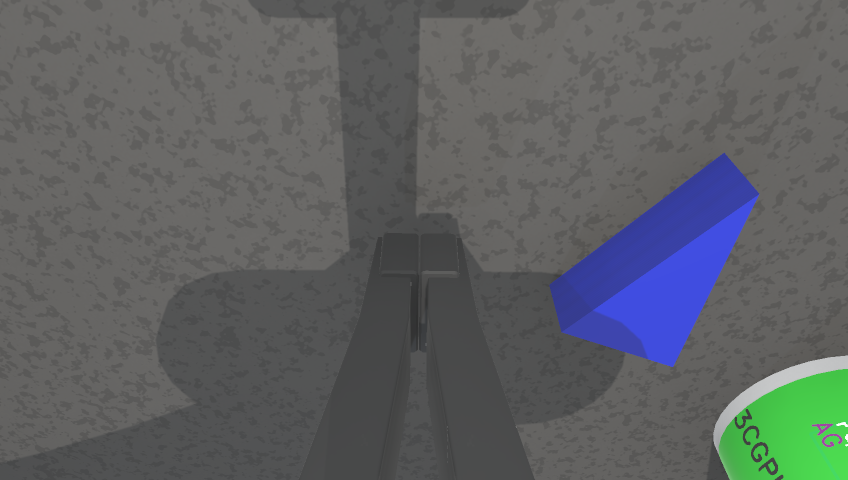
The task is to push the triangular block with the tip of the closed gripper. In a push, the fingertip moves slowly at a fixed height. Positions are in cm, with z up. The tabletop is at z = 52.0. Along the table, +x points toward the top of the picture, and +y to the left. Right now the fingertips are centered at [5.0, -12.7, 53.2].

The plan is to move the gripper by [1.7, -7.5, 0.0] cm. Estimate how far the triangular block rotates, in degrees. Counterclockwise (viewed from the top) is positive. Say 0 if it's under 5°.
-30

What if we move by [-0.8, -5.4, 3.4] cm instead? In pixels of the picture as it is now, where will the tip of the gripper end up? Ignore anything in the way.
[677, 407]

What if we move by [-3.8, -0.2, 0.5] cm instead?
[428, 388]
